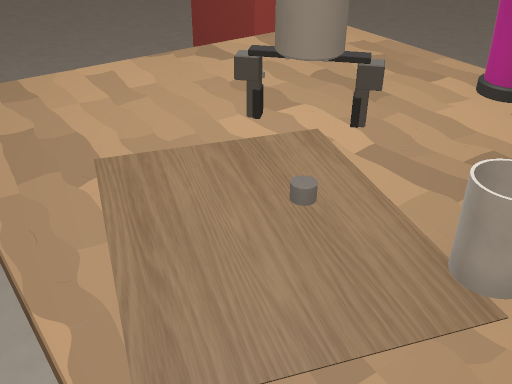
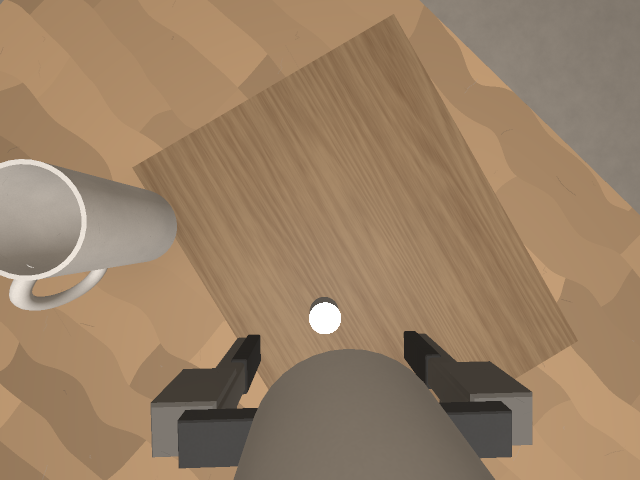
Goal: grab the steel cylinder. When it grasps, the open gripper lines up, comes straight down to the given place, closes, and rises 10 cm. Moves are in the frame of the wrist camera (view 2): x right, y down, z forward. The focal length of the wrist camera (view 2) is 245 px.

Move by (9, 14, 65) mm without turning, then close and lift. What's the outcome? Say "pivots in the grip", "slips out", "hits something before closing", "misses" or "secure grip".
misses
